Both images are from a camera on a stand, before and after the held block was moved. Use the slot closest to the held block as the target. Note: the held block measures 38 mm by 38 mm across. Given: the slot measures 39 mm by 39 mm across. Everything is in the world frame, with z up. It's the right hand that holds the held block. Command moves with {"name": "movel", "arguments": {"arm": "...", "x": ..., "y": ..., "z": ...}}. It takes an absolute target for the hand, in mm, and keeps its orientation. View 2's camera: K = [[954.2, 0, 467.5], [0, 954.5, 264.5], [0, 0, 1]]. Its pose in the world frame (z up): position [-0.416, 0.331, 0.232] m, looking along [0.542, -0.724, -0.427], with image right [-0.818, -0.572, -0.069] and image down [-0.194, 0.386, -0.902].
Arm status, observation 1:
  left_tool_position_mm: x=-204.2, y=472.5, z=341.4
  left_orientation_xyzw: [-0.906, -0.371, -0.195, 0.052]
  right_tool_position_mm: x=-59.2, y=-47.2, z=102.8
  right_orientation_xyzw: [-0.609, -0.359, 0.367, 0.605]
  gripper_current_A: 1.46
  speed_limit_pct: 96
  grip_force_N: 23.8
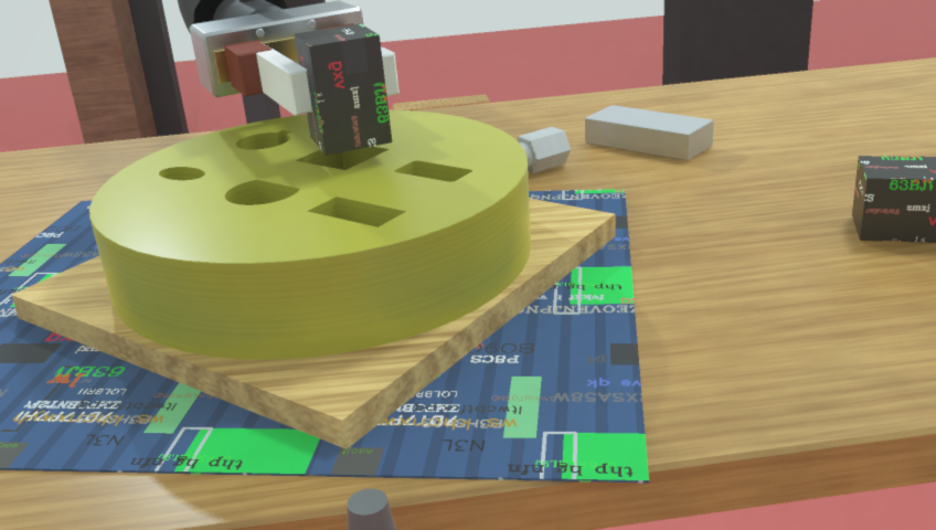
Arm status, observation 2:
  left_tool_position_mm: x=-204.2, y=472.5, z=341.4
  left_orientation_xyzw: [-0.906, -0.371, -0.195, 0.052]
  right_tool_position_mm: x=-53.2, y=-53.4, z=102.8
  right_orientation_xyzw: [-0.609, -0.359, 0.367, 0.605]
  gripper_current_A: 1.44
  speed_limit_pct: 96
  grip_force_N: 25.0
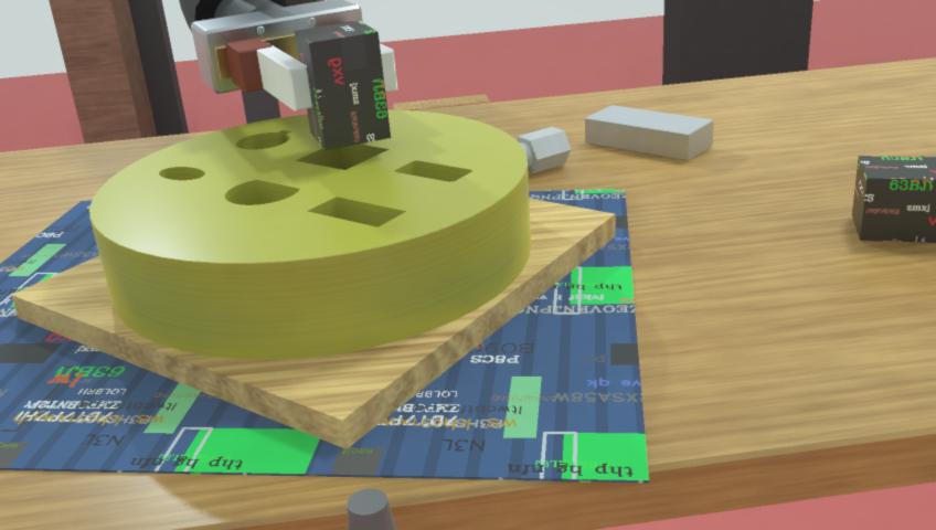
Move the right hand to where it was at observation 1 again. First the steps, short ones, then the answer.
Now at x=-53.2, y=-53.4, z=102.8
Move by x=-6.0, y=6.2, z=0.0
x: -53.2 - 6.0 = -59.2
y: -53.4 + 6.2 = -47.2
z: 102.8 + 0.0 = 102.8
Answer: {"name": "movel", "arguments": {"arm": "right", "x": -59.2, "y": -47.2, "z": 102.8}}

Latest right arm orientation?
[-0.609, -0.359, 0.367, 0.605]
